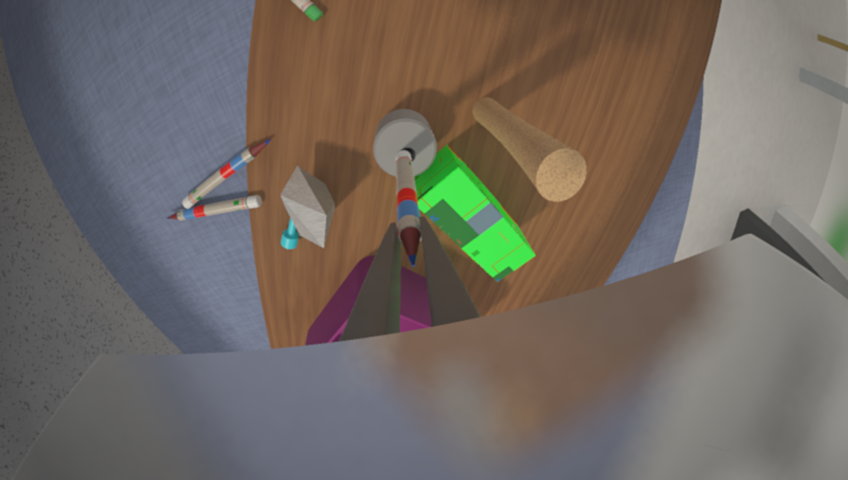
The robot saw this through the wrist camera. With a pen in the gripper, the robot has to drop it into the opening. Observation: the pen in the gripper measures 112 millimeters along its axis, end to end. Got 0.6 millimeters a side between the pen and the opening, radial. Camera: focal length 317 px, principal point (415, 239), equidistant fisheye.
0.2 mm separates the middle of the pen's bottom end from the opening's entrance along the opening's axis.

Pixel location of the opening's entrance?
(407, 155)
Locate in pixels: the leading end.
(403, 157)
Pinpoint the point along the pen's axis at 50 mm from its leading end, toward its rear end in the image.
(406, 189)
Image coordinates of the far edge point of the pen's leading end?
(404, 162)
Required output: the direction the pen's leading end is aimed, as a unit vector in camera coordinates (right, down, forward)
[-0.06, -0.57, 0.82]
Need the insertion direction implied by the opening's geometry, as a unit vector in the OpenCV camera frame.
[-0.07, -0.57, 0.82]
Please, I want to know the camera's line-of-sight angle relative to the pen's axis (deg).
20.3°
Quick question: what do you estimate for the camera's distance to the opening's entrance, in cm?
21.4 cm
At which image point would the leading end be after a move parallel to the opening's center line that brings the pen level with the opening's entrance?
(403, 157)
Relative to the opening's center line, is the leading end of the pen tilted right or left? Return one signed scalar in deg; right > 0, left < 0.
0.3
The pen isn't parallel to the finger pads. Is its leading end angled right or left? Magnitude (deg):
Right, 0.3°
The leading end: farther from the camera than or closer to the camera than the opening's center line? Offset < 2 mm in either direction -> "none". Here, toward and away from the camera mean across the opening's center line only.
none
